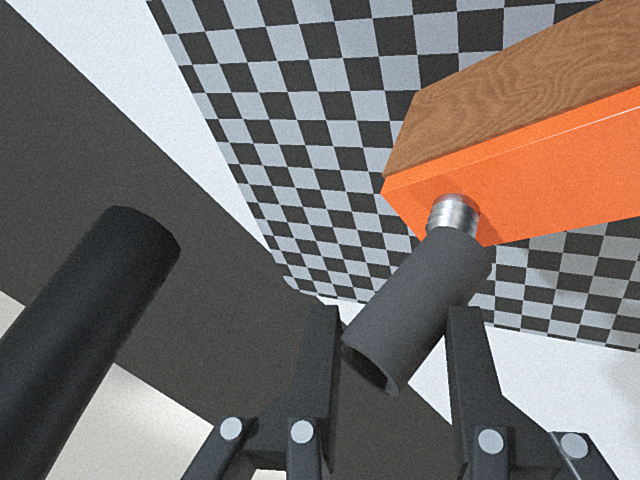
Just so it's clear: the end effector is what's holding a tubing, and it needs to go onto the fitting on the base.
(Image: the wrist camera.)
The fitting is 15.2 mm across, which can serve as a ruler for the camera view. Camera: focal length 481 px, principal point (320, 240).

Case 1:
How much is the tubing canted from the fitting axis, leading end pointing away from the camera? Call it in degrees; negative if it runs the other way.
-3

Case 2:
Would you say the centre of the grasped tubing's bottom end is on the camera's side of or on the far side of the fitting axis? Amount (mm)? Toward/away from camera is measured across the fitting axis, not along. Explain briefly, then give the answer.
Leading end at (459, 252), fitting at (447, 240)
Gap along the axis ≈ 8.8 mm
Pushed straight on, it lands at (465, 229)
Its miss has a component of 14.4 px towards the camera
Scale that way ≈ 2.17 px/mm
Offset = 14.4 / 2.17 = 6.6 mm
Answer: camera's side, 6.6 mm

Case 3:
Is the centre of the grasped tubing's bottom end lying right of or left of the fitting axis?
right

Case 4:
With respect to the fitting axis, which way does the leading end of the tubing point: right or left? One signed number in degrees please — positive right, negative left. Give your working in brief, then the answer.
Leading end at (459, 252)
30 mm back along its center line: (396, 329)
If it were straight, that would be at (436, 346)
The difference has a component of 43.7 px left
At about 4.11 px/mm, that's 43.7 / 4.11 = 10.6 mm
Its tail end leans asin(10.6 / 30) = 21° that way, so its leading end points right
Answer: 21

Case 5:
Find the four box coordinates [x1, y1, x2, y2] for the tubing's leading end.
[429, 225, 492, 279]

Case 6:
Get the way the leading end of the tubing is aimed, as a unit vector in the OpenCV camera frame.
[0.65, -0.65, 0.39]

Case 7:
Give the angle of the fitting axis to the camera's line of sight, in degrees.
51 degrees

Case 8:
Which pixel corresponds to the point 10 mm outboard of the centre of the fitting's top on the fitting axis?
(441, 265)
